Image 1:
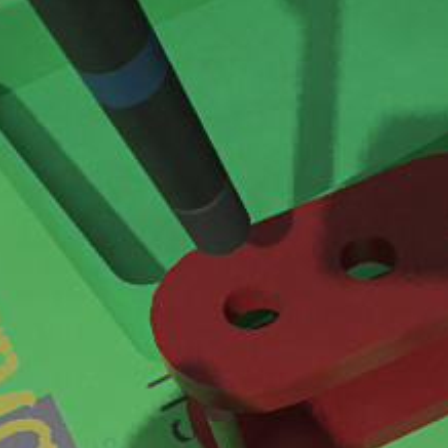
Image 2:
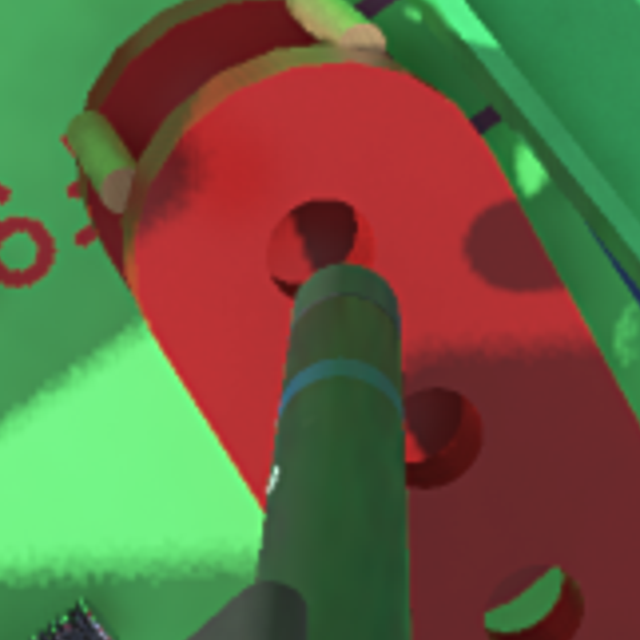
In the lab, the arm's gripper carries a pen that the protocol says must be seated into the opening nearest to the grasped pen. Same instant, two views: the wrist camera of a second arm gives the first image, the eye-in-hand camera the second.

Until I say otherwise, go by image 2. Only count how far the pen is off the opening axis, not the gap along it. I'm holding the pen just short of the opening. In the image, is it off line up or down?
up
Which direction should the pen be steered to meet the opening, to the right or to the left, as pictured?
It should be steered to the right.
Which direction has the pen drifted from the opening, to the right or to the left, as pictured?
It has drifted to the left.
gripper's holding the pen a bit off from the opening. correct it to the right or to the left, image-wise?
to the right
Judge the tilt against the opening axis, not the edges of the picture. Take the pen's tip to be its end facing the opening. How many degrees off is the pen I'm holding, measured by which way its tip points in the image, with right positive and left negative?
15°
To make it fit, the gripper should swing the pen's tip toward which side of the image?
Left
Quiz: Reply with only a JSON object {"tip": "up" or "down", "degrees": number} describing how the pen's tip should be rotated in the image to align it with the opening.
{"tip": "up", "degrees": 6}
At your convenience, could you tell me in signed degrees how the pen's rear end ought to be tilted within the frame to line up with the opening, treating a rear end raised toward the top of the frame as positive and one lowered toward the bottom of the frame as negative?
-6°
